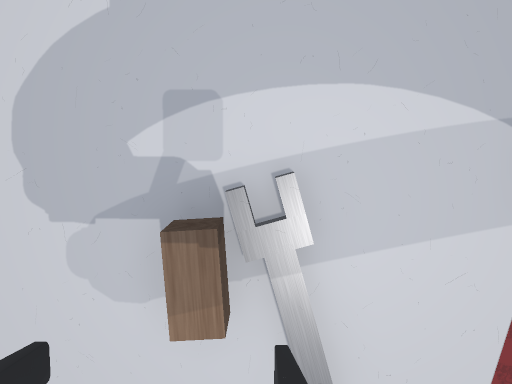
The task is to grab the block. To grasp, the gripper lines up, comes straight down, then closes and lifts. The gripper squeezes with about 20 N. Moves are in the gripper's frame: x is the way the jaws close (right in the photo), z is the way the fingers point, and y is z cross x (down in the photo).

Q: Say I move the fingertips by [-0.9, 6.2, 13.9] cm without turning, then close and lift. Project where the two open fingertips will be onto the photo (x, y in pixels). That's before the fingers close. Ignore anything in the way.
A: [140, 343] and [255, 344]

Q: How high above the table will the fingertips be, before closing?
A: 1.3 cm

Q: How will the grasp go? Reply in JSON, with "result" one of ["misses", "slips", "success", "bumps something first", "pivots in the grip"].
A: {"result": "misses"}

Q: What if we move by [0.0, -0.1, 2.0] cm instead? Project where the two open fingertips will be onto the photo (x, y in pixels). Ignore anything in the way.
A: [74, 333] and [272, 336]

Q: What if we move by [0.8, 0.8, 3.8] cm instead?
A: [111, 333] and [290, 336]

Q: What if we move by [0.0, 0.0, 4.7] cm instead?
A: [99, 309] and [271, 311]
